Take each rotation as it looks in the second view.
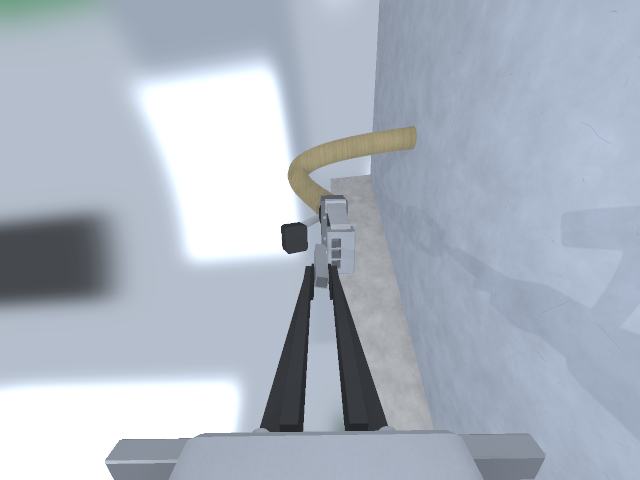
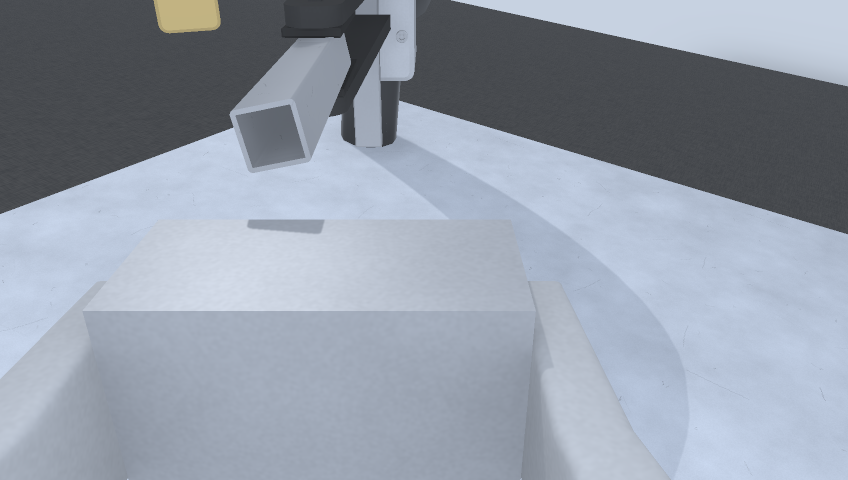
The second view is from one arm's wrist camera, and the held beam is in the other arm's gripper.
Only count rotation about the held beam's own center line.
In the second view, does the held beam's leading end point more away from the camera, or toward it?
Toward

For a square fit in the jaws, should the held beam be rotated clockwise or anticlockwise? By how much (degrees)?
Clockwise, 11.2°

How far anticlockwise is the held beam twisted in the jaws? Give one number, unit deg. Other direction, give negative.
11.2
